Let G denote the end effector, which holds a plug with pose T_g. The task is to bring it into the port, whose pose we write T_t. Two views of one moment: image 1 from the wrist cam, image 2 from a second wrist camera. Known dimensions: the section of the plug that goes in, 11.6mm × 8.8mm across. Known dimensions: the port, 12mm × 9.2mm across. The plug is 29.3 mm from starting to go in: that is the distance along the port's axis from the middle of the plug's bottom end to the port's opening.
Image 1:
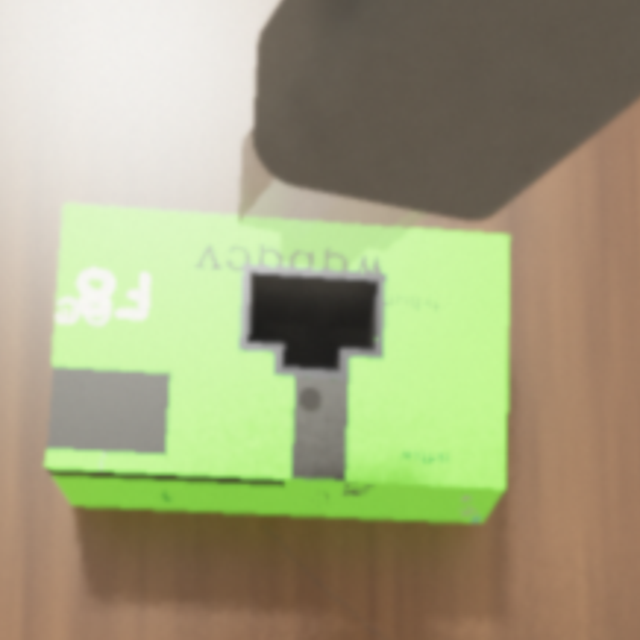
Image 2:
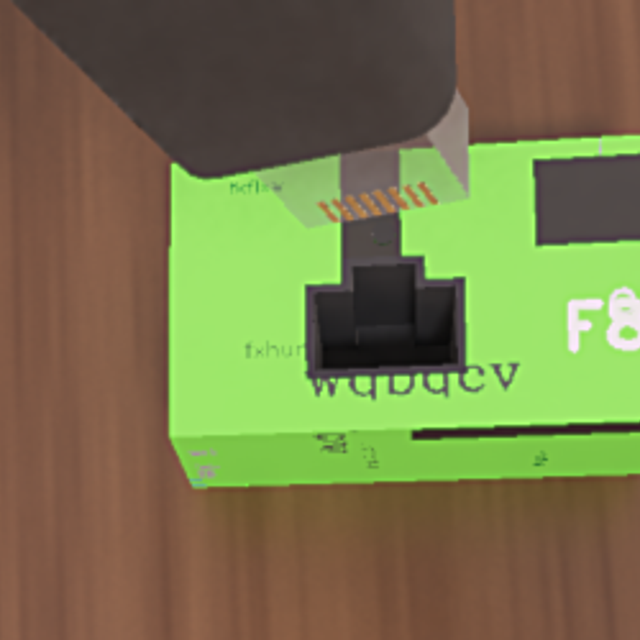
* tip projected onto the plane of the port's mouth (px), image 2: [389, 319]
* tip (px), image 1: [313, 198]
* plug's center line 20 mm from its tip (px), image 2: [282, 33]
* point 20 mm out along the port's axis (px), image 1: [316, 233]
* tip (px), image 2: [387, 170]
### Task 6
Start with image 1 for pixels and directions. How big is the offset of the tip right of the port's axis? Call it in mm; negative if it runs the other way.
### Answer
-0.4
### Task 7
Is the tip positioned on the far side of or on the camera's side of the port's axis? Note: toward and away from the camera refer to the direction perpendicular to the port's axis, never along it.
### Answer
camera's side
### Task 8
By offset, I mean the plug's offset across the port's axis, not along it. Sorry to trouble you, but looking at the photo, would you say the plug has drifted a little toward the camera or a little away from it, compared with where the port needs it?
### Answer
toward
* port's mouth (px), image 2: [385, 328]
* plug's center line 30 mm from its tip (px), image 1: [473, 23]
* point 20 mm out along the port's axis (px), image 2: [383, 236]
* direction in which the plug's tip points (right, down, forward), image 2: [0.45, 0.18, 0.88]
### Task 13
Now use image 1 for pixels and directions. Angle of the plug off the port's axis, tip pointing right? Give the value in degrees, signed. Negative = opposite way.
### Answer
-17.2
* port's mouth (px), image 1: [313, 311]
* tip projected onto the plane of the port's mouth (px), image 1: [309, 319]
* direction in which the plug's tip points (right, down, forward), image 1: [-0.45, 0.14, 0.88]
